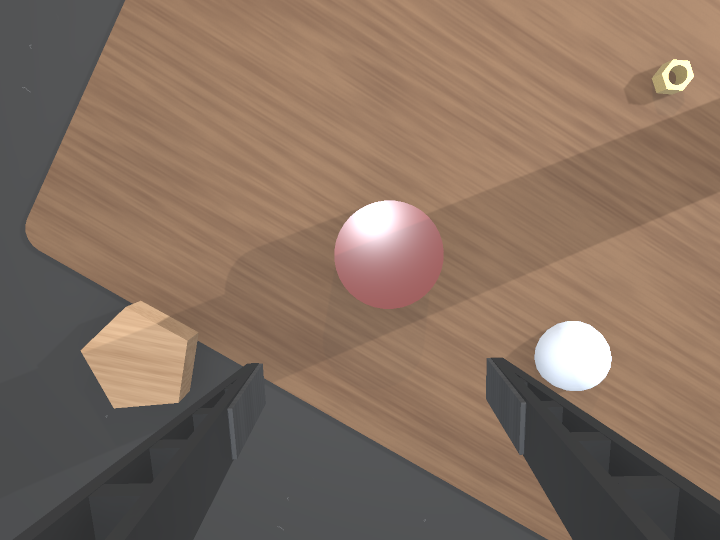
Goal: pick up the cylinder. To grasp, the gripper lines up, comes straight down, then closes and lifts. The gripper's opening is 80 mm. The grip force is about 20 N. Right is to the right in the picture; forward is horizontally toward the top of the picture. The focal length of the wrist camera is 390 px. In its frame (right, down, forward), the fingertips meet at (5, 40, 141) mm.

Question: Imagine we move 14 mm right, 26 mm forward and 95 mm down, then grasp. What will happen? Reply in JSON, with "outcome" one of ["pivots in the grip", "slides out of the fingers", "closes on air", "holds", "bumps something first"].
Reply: {"outcome": "holds"}

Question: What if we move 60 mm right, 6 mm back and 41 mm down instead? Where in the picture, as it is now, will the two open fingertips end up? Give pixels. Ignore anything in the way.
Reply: (415, 356) and (590, 352)

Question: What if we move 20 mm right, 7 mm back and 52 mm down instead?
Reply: (332, 349) and (494, 345)

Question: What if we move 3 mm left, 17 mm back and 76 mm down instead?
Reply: (295, 350) and (438, 347)

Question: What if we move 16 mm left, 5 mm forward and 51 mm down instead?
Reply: (259, 326) and (422, 321)
